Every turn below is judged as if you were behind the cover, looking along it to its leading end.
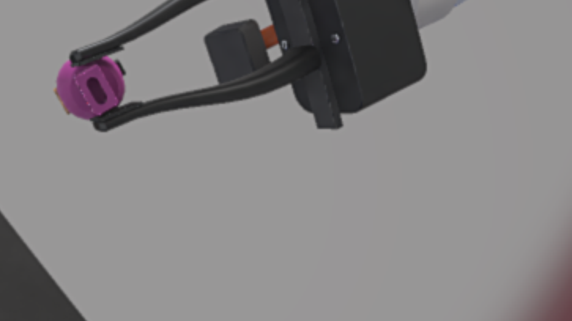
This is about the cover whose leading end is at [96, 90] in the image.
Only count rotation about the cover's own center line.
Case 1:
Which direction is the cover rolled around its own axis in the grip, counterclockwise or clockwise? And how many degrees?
Clockwise, 10 deg
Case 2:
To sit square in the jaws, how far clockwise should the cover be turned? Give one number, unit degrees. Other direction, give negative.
-10
